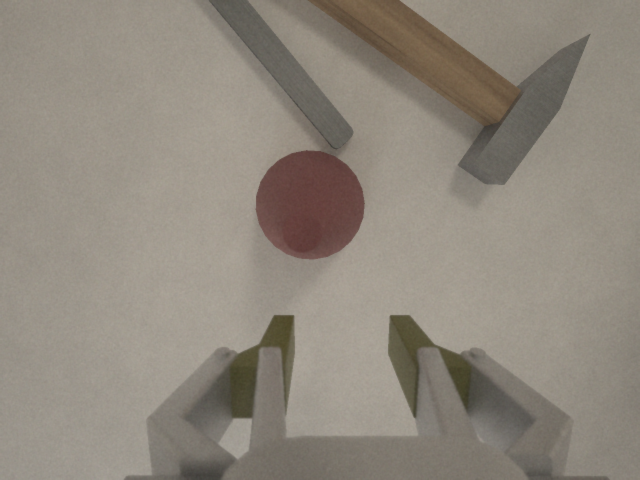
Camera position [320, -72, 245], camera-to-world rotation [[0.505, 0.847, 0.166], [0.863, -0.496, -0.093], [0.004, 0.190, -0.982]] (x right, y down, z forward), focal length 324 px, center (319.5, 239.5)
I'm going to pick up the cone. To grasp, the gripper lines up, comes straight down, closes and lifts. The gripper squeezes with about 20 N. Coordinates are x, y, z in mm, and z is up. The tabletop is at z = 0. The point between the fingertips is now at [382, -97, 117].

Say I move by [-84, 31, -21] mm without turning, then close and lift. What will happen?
The fingers miss it, and close on air.
